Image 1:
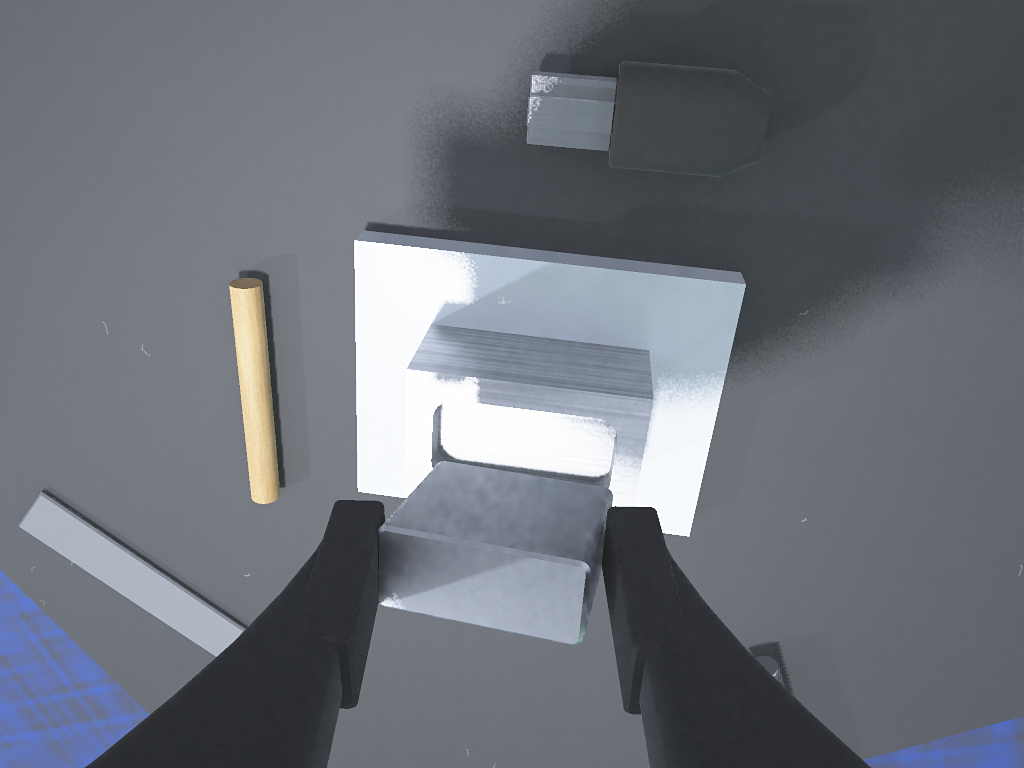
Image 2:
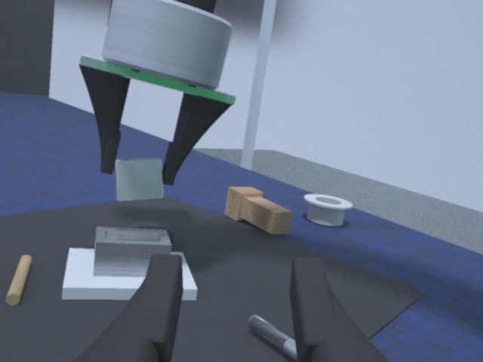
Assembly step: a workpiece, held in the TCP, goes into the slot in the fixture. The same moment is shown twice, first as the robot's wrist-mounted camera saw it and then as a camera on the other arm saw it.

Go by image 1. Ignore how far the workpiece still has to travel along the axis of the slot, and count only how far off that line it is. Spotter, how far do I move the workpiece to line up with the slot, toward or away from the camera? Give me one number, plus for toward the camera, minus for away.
-4.2 mm
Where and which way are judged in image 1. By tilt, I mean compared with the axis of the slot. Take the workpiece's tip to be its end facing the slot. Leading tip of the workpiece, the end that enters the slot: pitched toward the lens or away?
Away
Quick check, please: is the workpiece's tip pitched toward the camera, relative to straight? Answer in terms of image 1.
No
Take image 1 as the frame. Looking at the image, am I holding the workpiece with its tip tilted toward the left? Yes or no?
No
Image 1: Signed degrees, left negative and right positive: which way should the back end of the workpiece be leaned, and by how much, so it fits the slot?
+8.6°
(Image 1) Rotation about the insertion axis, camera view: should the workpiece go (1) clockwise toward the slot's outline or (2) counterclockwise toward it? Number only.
1
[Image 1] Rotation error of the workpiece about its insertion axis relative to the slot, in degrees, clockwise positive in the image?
-2.2
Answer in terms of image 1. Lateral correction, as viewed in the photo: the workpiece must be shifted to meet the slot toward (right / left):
Left
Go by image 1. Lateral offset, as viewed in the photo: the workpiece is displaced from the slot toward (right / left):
Right
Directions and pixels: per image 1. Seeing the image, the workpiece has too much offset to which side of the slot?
The right
